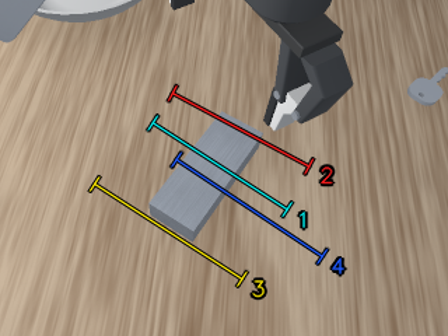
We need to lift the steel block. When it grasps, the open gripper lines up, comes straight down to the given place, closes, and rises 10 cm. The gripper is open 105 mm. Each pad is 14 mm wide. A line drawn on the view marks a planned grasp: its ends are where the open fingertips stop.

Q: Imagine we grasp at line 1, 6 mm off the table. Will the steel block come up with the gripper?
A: Yes
